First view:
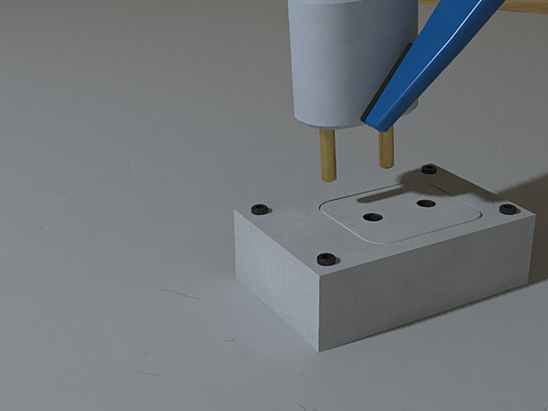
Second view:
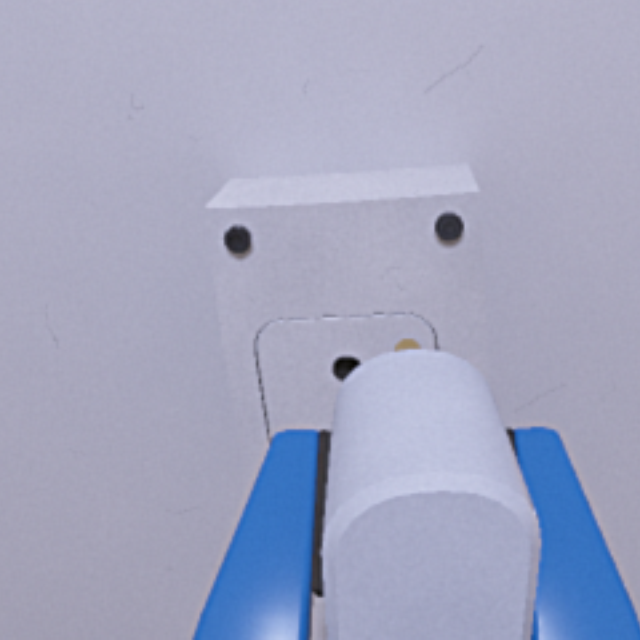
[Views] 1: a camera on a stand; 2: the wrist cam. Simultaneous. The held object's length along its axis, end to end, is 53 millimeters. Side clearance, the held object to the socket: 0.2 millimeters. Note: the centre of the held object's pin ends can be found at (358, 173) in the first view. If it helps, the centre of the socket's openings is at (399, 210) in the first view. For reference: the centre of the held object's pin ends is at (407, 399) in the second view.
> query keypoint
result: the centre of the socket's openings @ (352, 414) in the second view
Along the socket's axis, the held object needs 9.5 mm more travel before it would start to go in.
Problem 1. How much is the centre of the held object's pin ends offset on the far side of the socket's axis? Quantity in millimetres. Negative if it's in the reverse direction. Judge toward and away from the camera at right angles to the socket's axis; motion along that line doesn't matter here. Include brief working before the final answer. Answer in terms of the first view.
The first view: leading end at (358, 173), socket at (399, 210)
The second view: leading end at (407, 399), socket at (352, 414)
Let g be the gap along the axis, d the offset away from the first view's camera, and s the offset to the right in the first view
s ≈ -12.4 mm
In the first view it looks 10.0 mm out along the axis: 0.91 g + 0.41 d + 0.01 s = 10.0
In the second view it looks 8.7 mm across the axis (right is positive): 0.9 d - 0.44 s = 8.7
Solving: g = 9.5 mm, d = 3.6 mm
Answer: 3.6
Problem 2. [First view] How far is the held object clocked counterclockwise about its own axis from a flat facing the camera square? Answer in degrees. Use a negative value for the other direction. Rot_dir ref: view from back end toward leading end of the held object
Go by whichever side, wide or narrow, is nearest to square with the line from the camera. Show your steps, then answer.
Across its leading end, its midline runs from (322, 181) to (392, 165)
Square to the camera, that would run from (318, 174) to (398, 171)
So it's rolled about 29° counterclockwise
Answer: 29
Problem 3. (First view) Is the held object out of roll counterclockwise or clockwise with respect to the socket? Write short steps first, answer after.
Across its leading end, its midline runs from (322, 181) to (392, 165)
Matched to the socket, that would run from (324, 182) to (391, 164)
So it's rolled about 4° clockwise
Answer: clockwise
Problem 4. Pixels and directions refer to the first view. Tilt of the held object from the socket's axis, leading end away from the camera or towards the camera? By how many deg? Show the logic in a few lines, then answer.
Leading end at (358, 173)
30 mm back along its center line: (355, 71)
If it were straight, that would be at (361, 71)
The difference has a component of 0.2 px away from the camera
At about 0.97 px/mm, that's 0.2 / 0.97 = 0.2 mm
Its back end leans asin(0.2 / 30) = 0° that way
Answer: 0°
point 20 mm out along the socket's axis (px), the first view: (403, 144)
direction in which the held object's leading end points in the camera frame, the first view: [0.07, 0.92, 0.39]
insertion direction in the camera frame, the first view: [0.01, 0.91, 0.41]
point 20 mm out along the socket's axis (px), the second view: (346, 475)
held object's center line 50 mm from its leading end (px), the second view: (430, 592)
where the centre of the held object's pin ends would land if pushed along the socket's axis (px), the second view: (406, 374)
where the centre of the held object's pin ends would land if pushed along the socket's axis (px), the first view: (357, 203)
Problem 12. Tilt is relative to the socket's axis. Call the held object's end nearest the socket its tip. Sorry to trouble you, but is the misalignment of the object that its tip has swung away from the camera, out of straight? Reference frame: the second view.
Yes
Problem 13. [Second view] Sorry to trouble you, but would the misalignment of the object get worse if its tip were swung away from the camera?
Yes
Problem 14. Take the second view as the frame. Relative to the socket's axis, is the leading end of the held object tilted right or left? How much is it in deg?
left, 2°
